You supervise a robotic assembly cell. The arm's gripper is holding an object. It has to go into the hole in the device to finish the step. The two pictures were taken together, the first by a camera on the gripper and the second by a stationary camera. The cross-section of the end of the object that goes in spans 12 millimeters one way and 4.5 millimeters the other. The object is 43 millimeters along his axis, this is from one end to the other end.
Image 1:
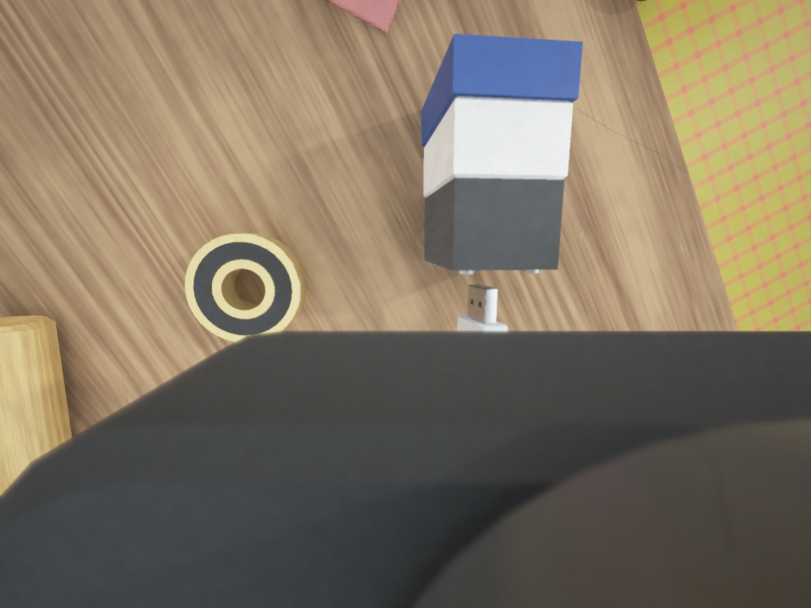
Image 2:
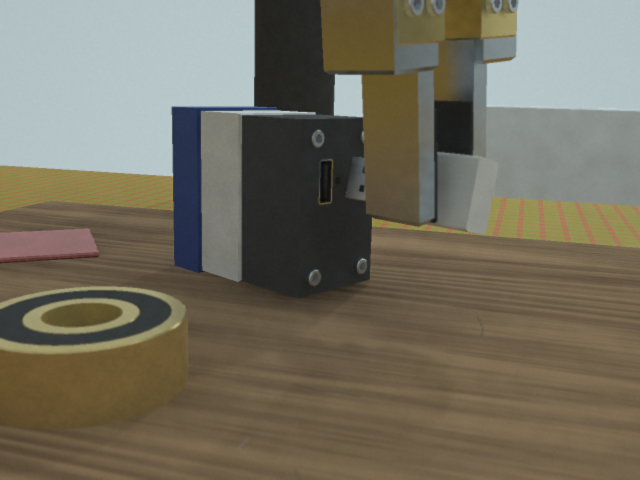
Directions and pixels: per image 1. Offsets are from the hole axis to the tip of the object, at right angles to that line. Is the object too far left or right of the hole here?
right
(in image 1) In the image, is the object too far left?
No
